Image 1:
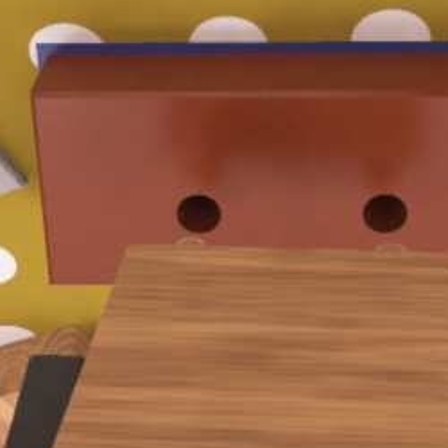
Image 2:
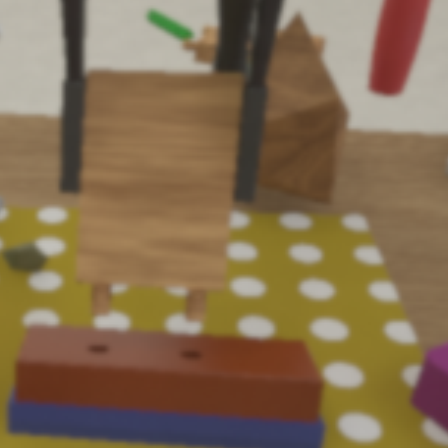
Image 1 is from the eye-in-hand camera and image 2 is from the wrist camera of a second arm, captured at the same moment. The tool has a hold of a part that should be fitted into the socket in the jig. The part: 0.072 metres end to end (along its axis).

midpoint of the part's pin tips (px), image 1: x=291, y=257
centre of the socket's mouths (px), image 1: x=291, y=214
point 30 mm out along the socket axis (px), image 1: x=289, y=341
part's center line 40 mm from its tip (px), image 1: x=286, y=409
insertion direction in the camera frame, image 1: [0.02, -0.36, 0.93]
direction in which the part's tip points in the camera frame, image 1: [0.02, -0.19, 0.98]
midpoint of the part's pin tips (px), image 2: x=147, y=318
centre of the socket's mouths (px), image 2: x=144, y=351
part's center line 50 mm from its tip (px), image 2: x=159, y=151
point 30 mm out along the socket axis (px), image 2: x=151, y=258
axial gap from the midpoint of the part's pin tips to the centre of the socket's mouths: 11.2 mm
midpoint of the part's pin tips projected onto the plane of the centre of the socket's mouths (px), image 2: x=144, y=352
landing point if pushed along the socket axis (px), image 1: x=291, y=215

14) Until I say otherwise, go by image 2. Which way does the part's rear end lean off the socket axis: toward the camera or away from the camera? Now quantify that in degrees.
away, 10°

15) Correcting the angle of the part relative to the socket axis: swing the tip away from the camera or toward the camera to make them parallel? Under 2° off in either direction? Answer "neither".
away

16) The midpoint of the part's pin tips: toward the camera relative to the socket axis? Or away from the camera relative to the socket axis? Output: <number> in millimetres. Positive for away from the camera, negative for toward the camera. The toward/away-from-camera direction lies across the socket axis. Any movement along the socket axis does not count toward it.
-0.2

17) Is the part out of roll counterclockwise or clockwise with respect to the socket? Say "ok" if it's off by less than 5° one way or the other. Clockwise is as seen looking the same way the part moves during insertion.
ok

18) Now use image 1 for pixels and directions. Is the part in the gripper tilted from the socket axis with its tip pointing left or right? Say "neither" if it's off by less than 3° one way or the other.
neither
